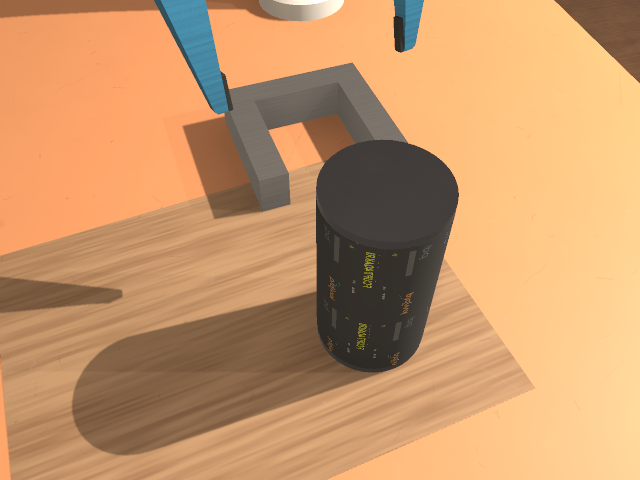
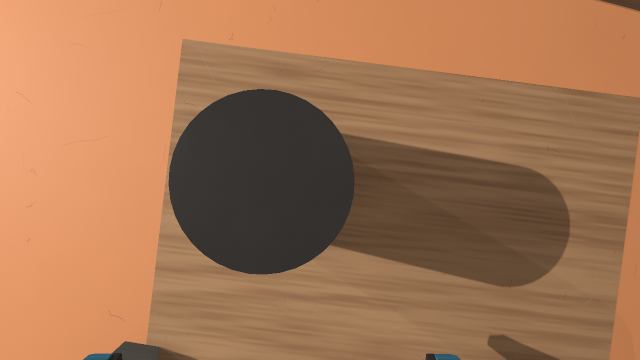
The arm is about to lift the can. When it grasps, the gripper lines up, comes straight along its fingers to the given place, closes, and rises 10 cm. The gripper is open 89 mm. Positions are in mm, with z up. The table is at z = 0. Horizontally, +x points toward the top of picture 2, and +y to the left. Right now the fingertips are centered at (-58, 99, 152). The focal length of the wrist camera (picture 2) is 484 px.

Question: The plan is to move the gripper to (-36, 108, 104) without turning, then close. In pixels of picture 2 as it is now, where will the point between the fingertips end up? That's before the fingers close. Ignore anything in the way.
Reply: (262, 255)

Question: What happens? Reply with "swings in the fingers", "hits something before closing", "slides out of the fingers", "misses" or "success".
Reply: slides out of the fingers
